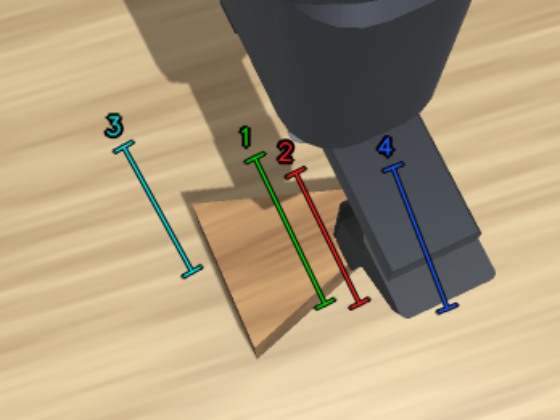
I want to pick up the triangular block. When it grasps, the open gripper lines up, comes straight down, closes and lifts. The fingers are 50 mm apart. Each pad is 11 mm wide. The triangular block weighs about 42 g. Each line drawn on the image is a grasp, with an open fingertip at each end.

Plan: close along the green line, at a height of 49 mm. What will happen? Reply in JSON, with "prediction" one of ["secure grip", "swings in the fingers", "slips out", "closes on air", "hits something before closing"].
{"prediction": "closes on air"}
